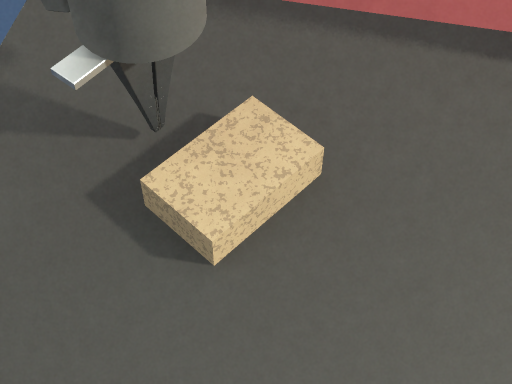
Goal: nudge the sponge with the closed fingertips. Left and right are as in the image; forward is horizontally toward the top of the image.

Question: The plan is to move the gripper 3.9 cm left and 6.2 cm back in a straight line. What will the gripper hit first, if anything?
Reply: Nothing
